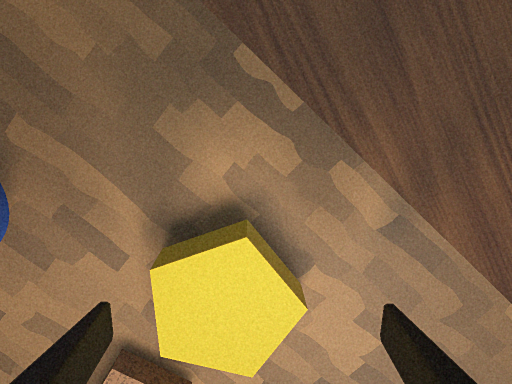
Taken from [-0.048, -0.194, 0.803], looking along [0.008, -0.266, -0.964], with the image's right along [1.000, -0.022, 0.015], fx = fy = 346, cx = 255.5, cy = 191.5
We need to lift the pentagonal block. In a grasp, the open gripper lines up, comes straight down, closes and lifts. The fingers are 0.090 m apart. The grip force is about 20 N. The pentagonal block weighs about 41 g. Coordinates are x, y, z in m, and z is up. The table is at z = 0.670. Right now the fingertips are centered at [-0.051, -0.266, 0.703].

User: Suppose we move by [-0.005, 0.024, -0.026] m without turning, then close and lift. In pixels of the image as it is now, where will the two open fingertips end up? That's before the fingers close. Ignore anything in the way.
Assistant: [116, 224] and [349, 226]

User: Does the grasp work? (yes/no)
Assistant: no
